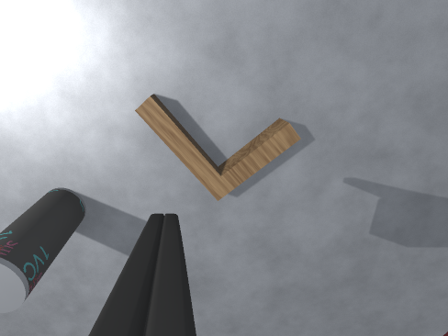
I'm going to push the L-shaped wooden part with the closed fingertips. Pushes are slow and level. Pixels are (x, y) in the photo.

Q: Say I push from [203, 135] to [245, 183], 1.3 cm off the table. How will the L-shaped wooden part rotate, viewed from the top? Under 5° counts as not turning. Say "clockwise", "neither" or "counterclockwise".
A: neither
